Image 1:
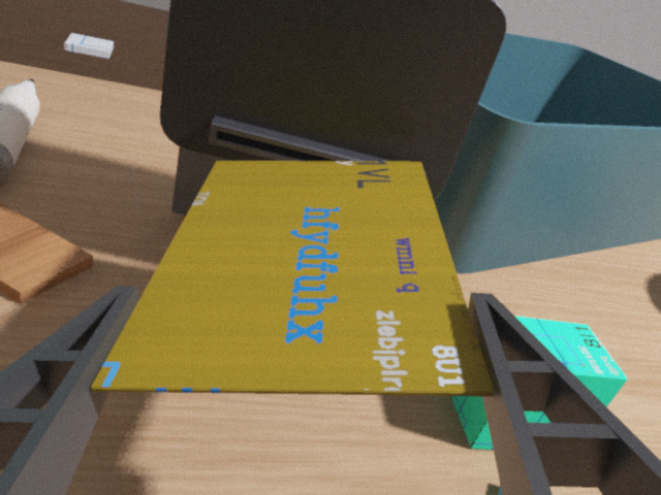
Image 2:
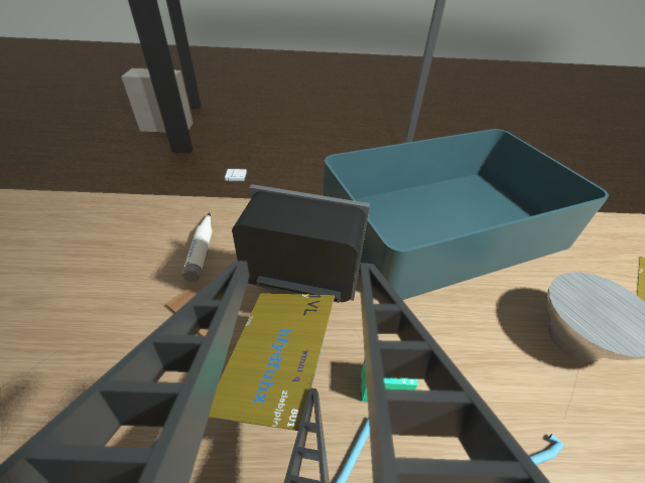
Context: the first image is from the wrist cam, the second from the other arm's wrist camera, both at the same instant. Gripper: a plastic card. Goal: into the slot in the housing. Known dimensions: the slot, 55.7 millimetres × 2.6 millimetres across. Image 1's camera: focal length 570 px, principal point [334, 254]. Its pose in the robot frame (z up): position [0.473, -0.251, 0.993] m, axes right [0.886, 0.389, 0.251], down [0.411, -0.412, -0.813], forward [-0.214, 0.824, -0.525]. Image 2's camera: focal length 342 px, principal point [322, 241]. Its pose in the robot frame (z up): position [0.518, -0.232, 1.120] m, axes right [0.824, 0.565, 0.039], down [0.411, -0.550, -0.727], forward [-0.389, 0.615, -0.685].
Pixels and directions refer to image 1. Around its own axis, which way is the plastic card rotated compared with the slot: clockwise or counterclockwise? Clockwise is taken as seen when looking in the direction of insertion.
Counterclockwise

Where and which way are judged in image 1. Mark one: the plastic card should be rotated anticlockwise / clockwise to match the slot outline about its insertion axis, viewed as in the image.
clockwise

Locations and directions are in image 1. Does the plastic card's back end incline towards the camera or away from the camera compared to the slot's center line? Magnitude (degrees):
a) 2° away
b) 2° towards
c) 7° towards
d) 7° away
b

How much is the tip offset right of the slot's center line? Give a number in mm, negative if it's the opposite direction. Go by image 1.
0
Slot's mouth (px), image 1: [318, 160]
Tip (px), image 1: [318, 162]
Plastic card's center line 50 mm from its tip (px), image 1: [307, 257]
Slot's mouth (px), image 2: [297, 292]
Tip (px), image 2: [296, 294]
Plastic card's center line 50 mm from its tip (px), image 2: [272, 359]
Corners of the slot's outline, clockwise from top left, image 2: [258, 283], [337, 298], [336, 301], [259, 285]
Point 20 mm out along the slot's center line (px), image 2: [289, 315]
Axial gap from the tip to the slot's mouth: 3 mm
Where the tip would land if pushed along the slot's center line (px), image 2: [297, 291]
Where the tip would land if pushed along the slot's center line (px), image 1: [319, 158]

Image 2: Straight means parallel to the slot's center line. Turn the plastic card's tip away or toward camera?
toward

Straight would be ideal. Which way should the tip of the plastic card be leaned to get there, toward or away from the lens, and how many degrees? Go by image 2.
Toward the lens, 2°

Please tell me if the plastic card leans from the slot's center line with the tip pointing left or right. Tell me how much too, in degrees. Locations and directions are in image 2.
Right, 1°
